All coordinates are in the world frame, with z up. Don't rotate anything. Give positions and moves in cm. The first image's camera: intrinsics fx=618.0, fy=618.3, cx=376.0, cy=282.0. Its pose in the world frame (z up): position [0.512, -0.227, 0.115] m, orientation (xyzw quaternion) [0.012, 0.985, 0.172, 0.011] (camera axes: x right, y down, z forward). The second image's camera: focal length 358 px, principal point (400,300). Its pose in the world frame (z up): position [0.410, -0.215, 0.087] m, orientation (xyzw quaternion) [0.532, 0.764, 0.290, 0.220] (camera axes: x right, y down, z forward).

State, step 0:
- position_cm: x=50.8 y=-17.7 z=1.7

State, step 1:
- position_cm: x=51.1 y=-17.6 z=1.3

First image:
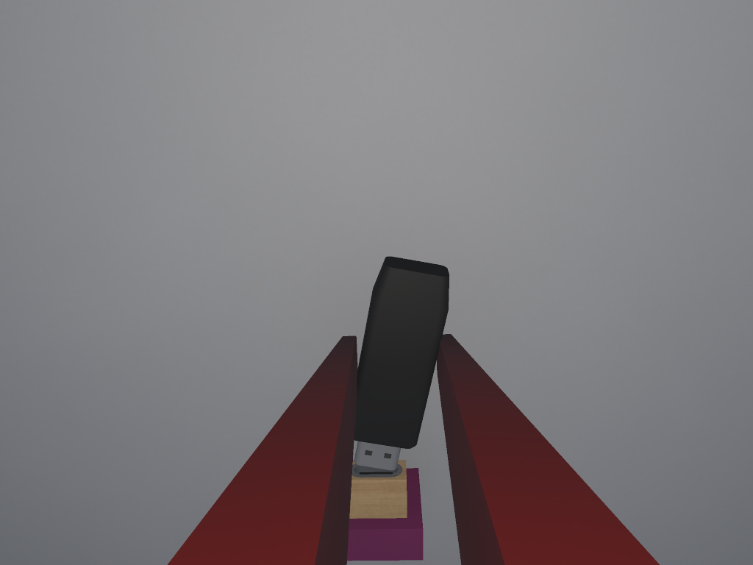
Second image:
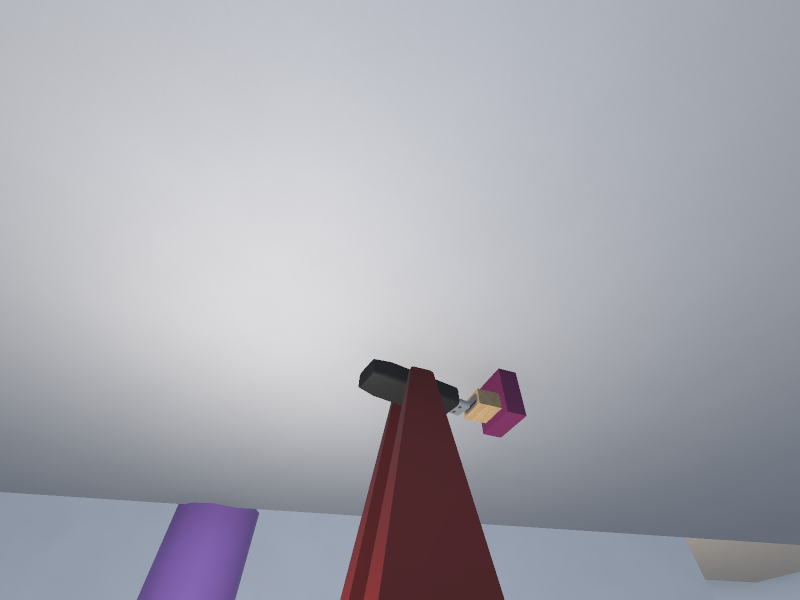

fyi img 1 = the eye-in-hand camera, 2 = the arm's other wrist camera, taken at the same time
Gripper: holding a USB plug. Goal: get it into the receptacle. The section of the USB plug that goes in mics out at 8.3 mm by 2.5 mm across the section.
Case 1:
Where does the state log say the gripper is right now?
x=51.1 y=-17.6 z=1.3
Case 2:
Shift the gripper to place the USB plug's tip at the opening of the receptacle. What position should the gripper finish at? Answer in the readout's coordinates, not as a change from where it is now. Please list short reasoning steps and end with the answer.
Now at x=51.1 y=-17.6 z=1.3
Move by x=0.0 y=0.3 z=-0.3
x: 51.1 + 0.0 = 51.1
y: -17.6 + 0.3 = -17.3
z: 1.3 - 0.3 = 1.0
Answer: x=51.1 y=-17.3 z=1.0
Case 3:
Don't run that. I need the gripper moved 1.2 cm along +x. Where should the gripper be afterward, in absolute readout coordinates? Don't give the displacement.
x=52.3 y=-17.6 z=1.3
